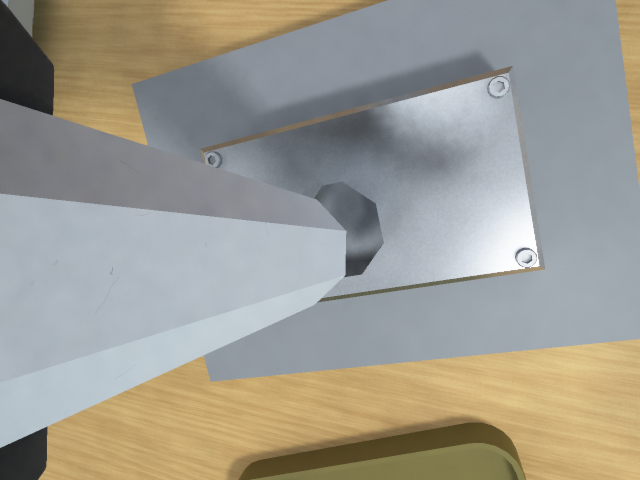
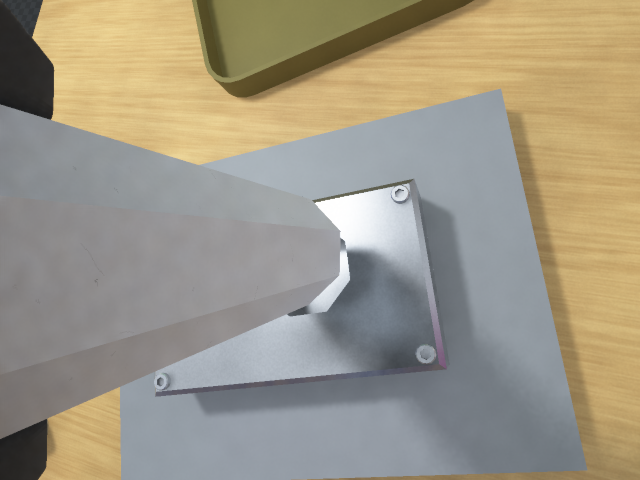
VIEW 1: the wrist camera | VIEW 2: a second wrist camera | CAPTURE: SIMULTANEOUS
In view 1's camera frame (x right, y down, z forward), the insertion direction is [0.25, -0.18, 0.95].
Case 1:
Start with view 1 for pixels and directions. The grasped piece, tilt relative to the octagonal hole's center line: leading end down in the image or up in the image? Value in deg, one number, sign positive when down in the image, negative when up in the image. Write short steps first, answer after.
Leading end at (296, 251)
50 mm back along its center line: (211, 256)
If it were straight, that would be at (220, 301)
The difference has a component of 43.7 px up in the image
At about 4.93 px/mm, that's 43.7 / 4.93 = 8.9 mm
Its rear end leans asin(8.9 / 50) = 10° that way, so its leading end points down in the image
Final answer: 10
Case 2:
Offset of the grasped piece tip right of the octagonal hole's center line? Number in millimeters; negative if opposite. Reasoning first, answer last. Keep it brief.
Leading end at (296, 251), octagonal hole at (333, 232)
Gap along the axis ≈ 26.3 mm
Pushed straight in, it lands at (318, 236)
Its miss has a component of 15.1 px left
Scale that way ≈ 2.72 px/mm
Offset = 15.1 / 2.72 = 5.6 mm
Final answer: -5.6
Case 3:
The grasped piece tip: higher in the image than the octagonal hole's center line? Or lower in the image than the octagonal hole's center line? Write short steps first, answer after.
Leading end at (296, 251), octagonal hole at (333, 232)
Gap along the axis ≈ 26.3 mm
Pushed straight in, it lands at (318, 236)
Its miss has a component of 5.5 px down in the image
Scale that way ≈ 2.76 px/mm
Offset = 5.5 / 2.76 = 2.0 mm
Final answer: lower
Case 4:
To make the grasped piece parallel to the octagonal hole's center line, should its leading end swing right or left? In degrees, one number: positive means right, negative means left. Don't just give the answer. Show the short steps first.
Leading end at (296, 251)
50 mm back along its center line: (211, 256)
If it were straight, that would be at (220, 301)
The difference has a component of 8.9 px left
At about 4.66 px/mm, that's 8.9 / 4.66 = 1.9 mm
Its rear end leans asin(1.9 / 50) = 2° that way, so its leading end points right
Final answer: -2
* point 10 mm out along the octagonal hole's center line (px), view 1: (326, 236)
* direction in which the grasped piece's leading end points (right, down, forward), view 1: [0.28, 0.00, 0.96]
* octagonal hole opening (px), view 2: (303, 267)
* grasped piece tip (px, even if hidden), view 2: (291, 251)
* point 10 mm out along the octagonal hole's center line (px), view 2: (293, 263)
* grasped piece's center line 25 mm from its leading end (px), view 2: (257, 253)
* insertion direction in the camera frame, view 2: [0.30, 0.18, 0.94]
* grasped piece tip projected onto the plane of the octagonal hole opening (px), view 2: (318, 263)
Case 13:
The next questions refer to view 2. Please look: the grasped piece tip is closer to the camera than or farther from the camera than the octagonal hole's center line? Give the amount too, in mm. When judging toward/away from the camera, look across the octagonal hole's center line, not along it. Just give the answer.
4.7 mm closer
